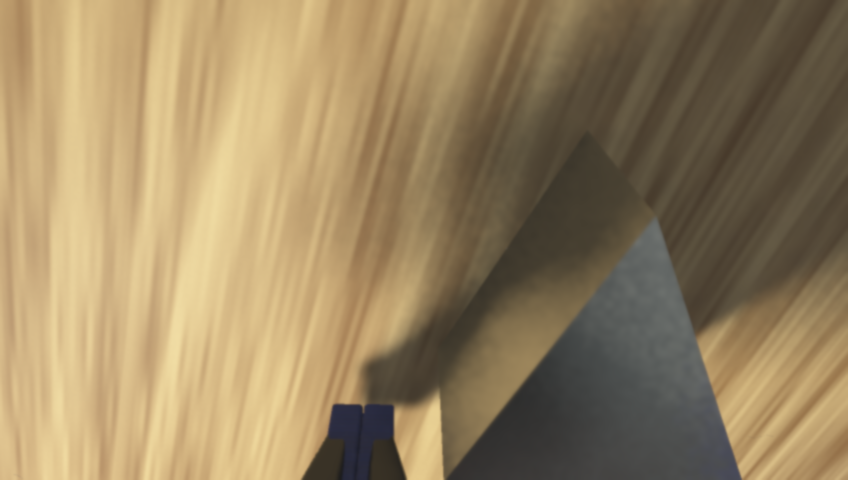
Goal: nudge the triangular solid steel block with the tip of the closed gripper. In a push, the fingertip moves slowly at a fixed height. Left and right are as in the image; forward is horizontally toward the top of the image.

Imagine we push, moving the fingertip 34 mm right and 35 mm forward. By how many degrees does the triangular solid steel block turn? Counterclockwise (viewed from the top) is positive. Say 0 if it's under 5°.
-44

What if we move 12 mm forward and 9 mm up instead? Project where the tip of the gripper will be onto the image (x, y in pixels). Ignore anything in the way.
[357, 417]
